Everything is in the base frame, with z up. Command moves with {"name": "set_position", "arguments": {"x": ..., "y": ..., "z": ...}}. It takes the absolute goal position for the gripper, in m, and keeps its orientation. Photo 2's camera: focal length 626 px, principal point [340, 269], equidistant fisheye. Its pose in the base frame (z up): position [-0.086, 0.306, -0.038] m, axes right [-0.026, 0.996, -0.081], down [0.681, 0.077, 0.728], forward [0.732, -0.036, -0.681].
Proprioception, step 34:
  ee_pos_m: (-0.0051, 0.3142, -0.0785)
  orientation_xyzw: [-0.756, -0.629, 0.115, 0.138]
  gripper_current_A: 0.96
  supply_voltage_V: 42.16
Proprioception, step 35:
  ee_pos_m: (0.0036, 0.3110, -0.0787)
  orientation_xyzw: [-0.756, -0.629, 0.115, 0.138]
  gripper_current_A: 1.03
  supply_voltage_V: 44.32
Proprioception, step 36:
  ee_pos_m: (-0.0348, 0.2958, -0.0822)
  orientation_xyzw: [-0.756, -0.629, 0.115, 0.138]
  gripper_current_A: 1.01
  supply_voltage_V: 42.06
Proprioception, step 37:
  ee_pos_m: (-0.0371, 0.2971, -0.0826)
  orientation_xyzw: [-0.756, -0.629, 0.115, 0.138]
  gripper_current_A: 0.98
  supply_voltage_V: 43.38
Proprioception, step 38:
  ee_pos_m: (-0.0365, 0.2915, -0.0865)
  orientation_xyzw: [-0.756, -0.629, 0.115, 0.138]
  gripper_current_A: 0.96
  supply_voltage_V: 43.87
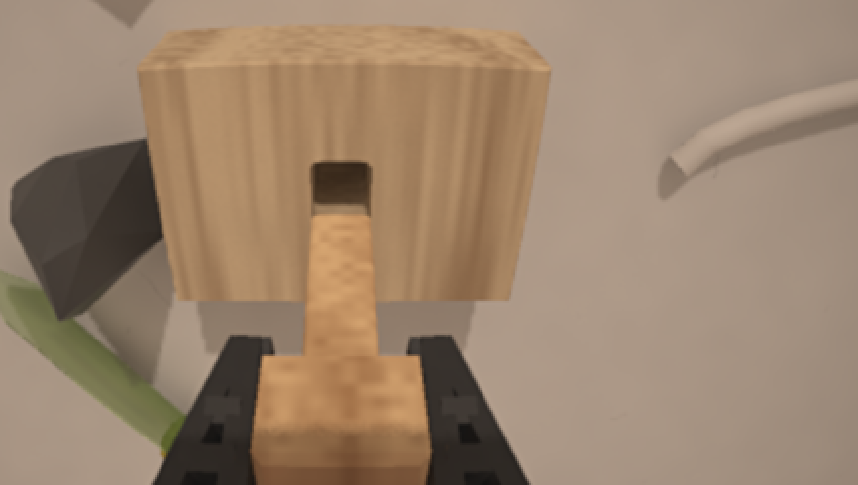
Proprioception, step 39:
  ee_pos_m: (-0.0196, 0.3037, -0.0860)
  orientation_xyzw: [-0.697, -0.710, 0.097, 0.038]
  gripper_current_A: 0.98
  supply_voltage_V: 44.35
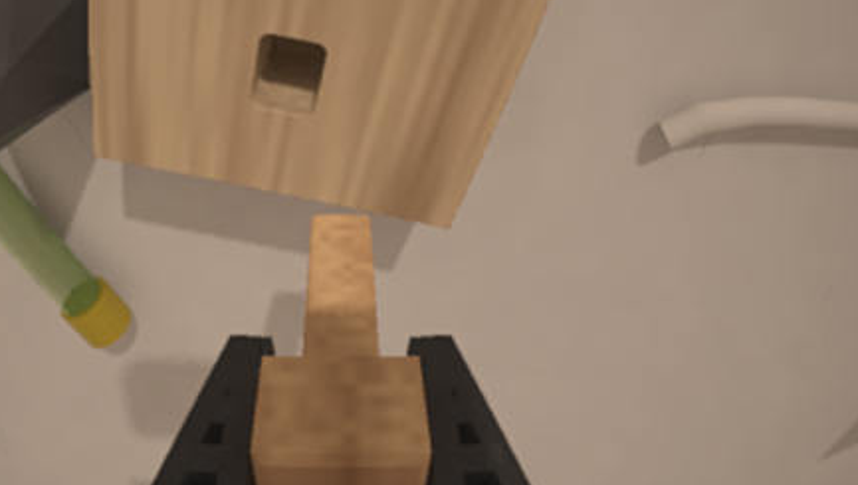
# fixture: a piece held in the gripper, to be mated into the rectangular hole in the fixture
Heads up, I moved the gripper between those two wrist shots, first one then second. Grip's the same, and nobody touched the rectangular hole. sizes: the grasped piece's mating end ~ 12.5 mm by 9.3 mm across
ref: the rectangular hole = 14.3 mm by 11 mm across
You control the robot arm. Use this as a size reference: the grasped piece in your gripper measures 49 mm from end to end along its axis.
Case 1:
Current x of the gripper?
-0.0196 m

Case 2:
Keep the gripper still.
{"name": "set_position", "arguments": {"x": -0.0196, "y": 0.3037, "z": -0.0860}}
